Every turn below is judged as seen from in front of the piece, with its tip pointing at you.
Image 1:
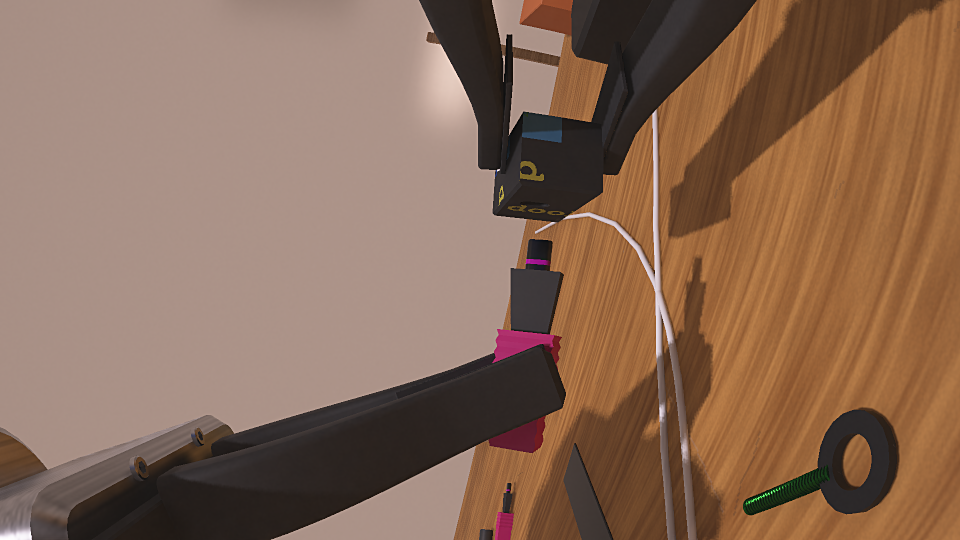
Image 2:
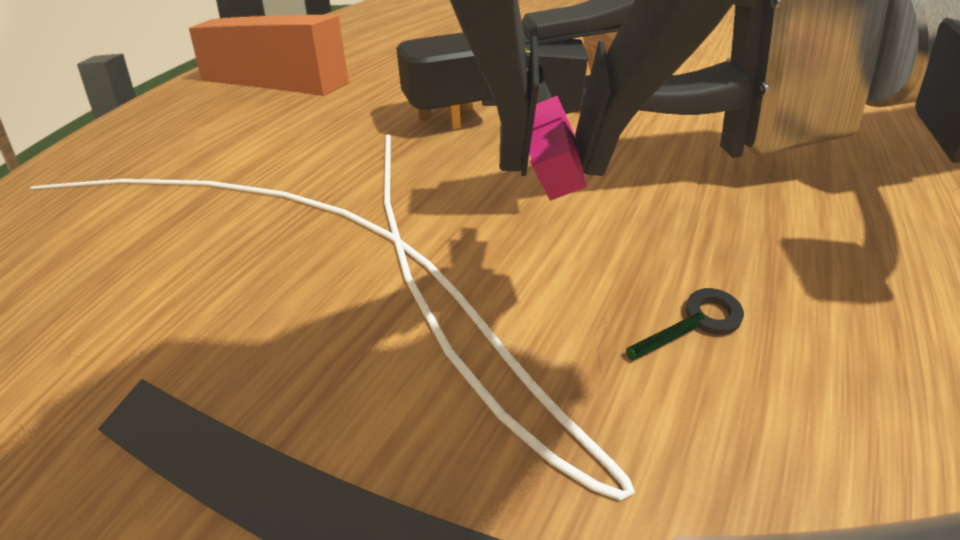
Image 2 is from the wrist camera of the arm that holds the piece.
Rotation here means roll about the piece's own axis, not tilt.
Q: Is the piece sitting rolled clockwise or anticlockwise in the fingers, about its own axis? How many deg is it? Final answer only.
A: Clockwise, 28°
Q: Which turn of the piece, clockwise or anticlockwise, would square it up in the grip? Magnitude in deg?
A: Anticlockwise, 28°
